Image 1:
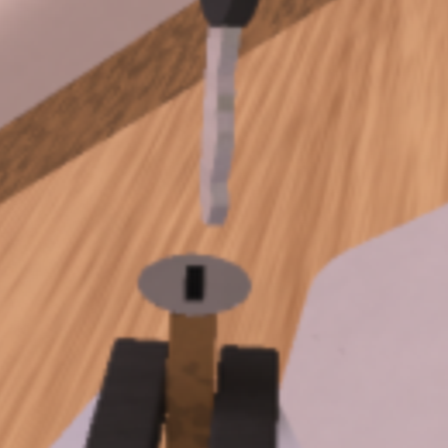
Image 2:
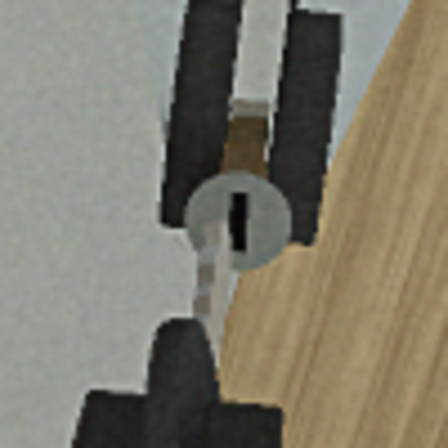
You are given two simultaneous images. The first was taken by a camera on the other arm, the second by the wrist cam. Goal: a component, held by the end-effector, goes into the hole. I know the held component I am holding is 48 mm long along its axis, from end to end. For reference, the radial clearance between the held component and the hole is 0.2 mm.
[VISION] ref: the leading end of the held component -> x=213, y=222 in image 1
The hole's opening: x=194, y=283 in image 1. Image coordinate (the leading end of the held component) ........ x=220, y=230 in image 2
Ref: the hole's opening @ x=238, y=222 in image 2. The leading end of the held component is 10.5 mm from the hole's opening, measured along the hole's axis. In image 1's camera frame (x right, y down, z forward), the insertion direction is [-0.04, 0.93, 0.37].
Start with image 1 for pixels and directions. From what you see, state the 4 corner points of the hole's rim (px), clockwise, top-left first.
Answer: x=185, y=265, x=205, y=265, x=204, y=302, x=183, y=301

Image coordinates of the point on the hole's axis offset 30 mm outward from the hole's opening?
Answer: x=203, y=56

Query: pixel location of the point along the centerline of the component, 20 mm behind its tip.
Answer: x=223, y=54

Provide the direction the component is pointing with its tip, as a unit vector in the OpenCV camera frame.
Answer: [-0.06, 0.99, 0.14]

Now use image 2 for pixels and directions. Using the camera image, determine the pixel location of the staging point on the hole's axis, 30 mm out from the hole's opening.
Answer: x=223, y=331

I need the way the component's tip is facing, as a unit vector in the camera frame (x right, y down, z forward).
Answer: [0.10, -0.50, 0.86]

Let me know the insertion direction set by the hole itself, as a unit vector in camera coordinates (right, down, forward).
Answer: [0.08, -0.28, 0.96]

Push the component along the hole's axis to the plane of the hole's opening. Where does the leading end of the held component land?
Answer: x=225, y=196

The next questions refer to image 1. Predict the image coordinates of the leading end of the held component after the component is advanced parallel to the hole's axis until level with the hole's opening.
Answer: x=209, y=299

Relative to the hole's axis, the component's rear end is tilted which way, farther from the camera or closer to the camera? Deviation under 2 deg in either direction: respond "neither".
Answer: Farther

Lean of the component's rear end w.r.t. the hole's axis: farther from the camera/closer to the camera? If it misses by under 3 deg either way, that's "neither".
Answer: Farther

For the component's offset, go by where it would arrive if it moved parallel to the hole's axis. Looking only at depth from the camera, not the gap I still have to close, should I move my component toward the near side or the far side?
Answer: Toward the far side.

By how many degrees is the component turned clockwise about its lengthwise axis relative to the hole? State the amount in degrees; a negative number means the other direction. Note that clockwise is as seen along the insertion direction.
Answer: -12

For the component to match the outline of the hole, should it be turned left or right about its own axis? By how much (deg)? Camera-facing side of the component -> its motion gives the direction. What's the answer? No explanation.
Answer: Left, 12 deg

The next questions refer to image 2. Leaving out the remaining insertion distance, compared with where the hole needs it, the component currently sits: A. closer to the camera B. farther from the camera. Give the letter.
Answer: A

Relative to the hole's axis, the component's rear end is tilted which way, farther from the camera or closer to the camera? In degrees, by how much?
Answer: Farther, 14 deg
